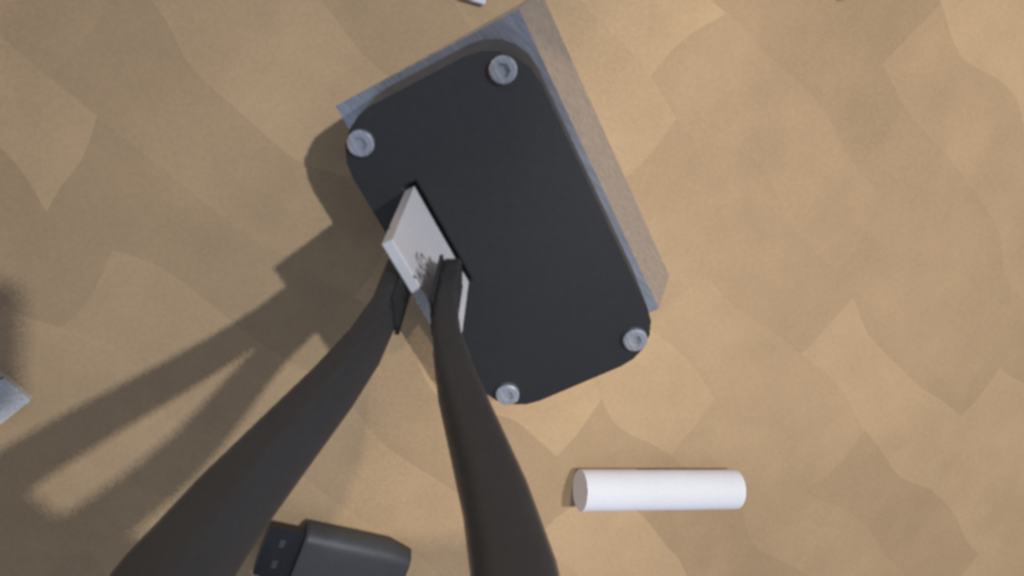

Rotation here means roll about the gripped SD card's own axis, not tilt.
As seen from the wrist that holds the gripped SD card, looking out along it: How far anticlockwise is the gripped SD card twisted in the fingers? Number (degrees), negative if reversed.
27
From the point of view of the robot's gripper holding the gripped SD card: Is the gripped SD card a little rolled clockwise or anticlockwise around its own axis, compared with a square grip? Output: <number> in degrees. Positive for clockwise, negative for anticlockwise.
-27
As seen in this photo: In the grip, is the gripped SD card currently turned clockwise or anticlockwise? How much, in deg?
Anticlockwise, 27 degrees
